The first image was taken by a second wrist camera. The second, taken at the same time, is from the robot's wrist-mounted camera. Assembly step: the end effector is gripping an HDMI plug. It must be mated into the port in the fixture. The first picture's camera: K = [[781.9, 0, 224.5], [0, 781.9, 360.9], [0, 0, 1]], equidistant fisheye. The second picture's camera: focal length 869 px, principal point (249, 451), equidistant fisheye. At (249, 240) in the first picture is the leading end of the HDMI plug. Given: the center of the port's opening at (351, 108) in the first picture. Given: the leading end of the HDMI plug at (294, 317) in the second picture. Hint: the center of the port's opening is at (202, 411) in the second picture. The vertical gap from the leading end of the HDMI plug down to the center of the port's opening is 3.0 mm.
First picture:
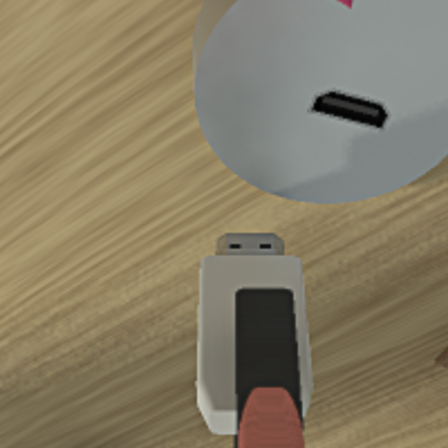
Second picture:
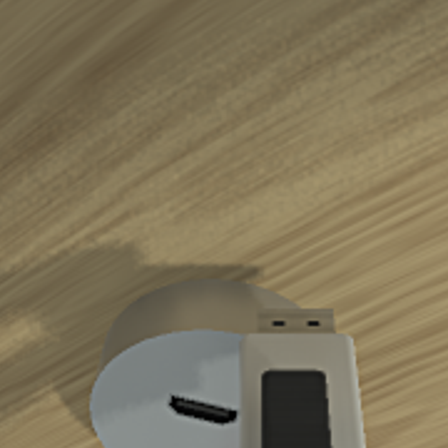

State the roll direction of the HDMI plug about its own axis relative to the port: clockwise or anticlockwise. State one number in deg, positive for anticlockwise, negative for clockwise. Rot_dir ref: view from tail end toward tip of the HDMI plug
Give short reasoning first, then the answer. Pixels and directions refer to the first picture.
Across its tip, its midline runs from (215, 240) to (283, 240)
Matched to the port, that would run from (217, 233) to (281, 247)
So it's rolled about 16° anticlockwise
So: 16
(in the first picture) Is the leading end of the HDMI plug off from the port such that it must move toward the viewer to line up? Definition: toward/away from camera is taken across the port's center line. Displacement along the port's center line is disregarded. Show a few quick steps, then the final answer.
The first picture: tip at (249, 240), port at (351, 108)
The second picture: tip at (294, 317), port at (202, 411)
Let g be the gap along the axis, d the offset away from the first picture's camera, and s the offset to the right in the first picture
s ≈ -24.8 mm
In the first picture it looks 19.4 mm out along the axis: 0.57 g + 0.81 d + 0.12 s = 19.4
In the second picture it looks -19.6 mm out along the axis: 0.74 g - 0.63 d + 0.23 s = -19.6
Solving: g = 3.0 mm, d = 25.5 mm
So: Yes
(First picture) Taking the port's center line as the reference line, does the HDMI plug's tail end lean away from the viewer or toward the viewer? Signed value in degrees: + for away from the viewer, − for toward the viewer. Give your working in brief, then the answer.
Tip at (249, 240)
10 mm back along its center line: (250, 274)
If it were straight, that would be at (253, 274)
The difference has a component of 0.9 px toward the viewer
At about 3.56 px/mm, that's 0.9 / 3.56 = 0.3 mm
Its tail end leans asin(0.3 / 10) = 2° that way, so its tip points away from the viewer
So: -2
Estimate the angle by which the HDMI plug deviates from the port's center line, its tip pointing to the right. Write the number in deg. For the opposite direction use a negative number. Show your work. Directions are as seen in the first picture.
Tip at (249, 240)
10 mm back along its center line: (250, 274)
If it were straight, that would be at (253, 274)
The difference has a component of 2.6 px to the left
At about 5.04 px/mm, that's 2.6 / 5.04 = 0.5 mm
Its tail end leans asin(0.5 / 10) = 3° that way, so its tip points to the right
So: 3
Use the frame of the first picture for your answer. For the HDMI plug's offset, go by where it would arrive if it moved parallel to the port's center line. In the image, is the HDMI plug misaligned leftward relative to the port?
Yes
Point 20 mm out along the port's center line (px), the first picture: (372, 173)
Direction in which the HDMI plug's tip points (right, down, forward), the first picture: [0.00, -0.77, 0.63]
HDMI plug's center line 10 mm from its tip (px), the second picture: (296, 354)
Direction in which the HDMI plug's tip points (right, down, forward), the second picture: [0.00, -0.77, 0.63]
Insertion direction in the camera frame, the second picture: [0.06, -0.76, 0.64]
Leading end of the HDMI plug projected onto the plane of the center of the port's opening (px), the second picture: (295, 306)
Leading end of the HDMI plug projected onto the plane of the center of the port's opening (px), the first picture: (248, 230)
